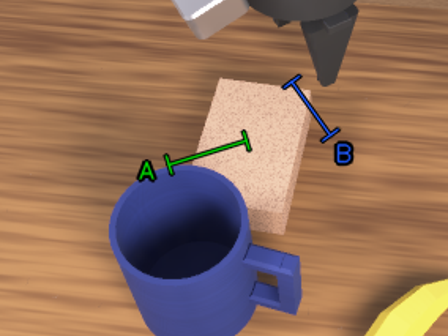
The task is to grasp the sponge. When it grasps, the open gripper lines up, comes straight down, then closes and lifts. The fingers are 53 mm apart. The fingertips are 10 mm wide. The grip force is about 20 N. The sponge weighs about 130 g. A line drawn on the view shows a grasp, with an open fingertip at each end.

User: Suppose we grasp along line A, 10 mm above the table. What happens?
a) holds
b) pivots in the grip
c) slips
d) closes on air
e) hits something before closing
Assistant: e
